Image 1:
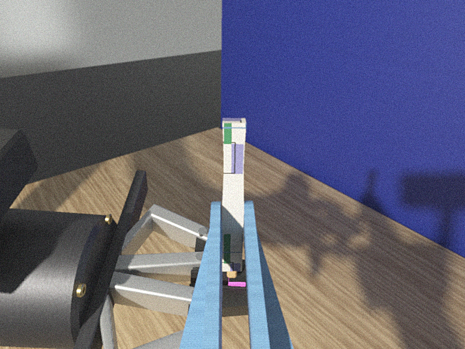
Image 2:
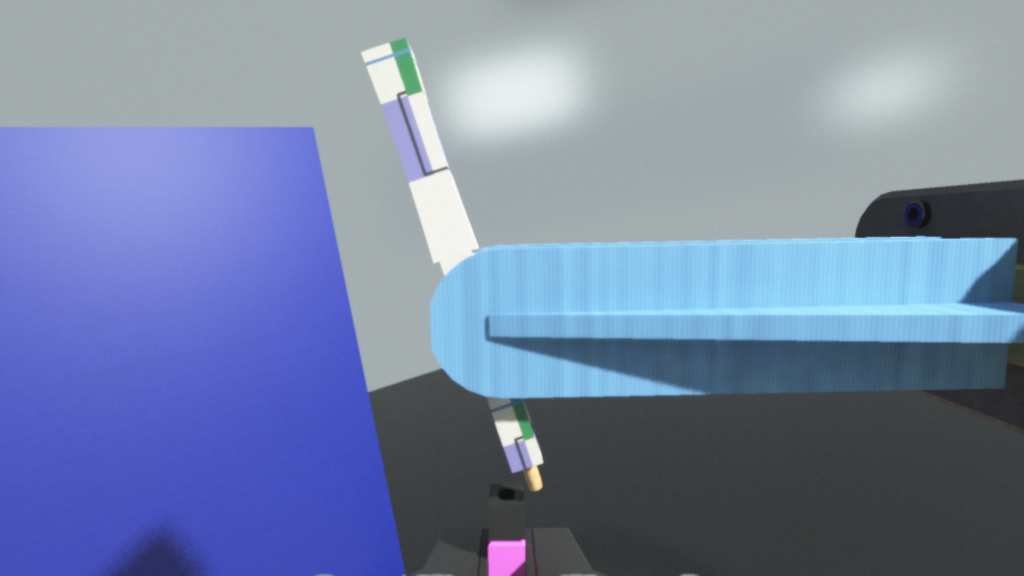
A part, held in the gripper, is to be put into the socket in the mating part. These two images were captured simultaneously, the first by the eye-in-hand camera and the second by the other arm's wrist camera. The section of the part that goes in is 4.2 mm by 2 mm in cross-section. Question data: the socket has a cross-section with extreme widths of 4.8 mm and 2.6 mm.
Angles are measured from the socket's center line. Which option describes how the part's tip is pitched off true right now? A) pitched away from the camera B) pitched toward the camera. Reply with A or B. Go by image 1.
B
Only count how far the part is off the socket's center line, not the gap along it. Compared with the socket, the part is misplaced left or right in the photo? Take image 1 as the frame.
Left
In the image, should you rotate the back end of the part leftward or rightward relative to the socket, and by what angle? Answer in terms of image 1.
Rightward, 2°
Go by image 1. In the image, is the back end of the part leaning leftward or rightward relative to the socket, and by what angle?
Leftward, 2°
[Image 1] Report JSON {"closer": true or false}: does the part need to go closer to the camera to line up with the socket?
{"closer": false}
